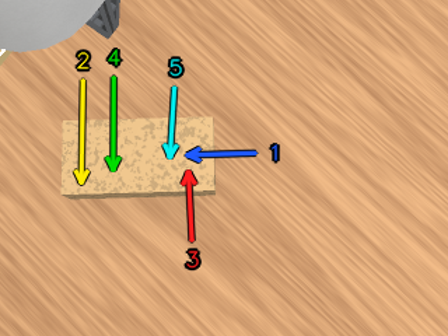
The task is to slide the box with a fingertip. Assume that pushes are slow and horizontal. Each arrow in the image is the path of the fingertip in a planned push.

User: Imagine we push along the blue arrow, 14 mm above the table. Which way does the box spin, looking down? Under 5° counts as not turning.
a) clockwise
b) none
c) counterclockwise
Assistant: b

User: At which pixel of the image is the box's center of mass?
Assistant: (140, 158)

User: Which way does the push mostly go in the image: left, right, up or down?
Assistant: left

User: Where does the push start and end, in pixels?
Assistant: From (254, 153) to (187, 155)
